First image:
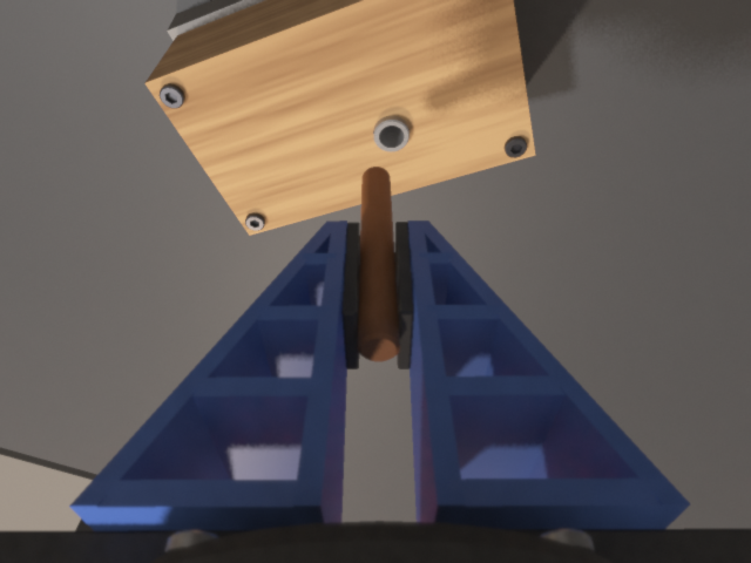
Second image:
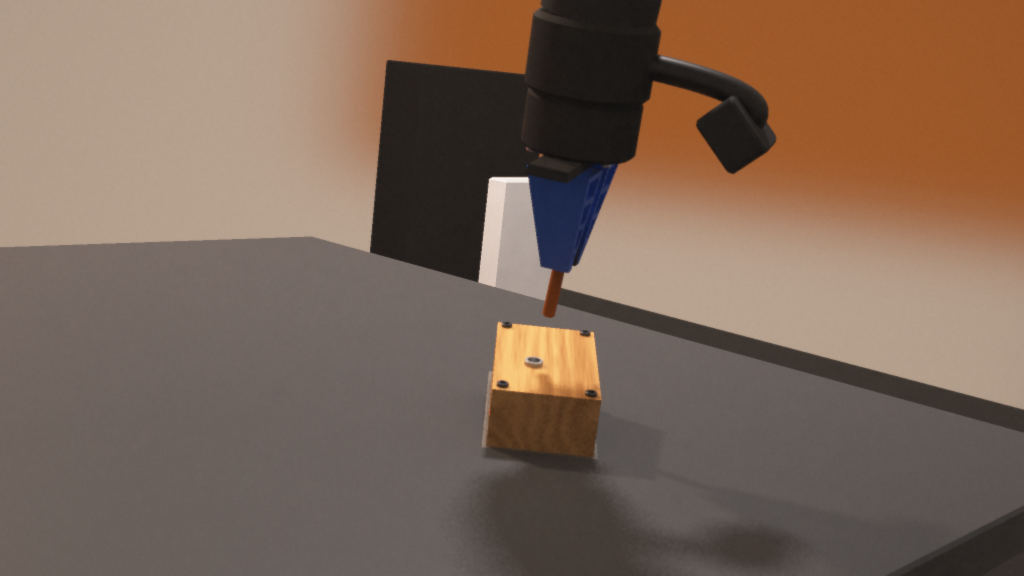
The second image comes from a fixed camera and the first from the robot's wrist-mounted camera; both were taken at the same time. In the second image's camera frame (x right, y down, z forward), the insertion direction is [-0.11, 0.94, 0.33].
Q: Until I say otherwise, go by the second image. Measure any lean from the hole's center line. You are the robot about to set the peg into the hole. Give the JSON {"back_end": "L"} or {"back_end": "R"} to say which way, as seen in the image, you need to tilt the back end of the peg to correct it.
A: {"back_end": "L"}
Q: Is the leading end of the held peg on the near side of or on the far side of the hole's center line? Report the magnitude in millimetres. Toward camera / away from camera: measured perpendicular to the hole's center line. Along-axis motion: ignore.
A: far side, 3 mm
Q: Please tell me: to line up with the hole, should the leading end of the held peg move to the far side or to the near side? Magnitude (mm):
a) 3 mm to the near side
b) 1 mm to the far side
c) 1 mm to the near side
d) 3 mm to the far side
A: a
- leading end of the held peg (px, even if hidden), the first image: (376, 178)
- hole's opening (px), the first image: (391, 136)
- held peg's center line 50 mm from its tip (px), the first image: (378, 314)
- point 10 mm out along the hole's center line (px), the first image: (392, 155)
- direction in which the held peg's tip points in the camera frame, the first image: [-0.01, -0.65, 0.76]
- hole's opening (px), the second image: (534, 359)
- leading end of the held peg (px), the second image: (548, 315)
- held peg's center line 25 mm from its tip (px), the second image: (557, 275)
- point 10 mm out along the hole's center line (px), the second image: (536, 343)
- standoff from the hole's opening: 26 mm
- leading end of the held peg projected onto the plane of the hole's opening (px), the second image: (542, 358)
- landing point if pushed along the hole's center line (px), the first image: (375, 125)
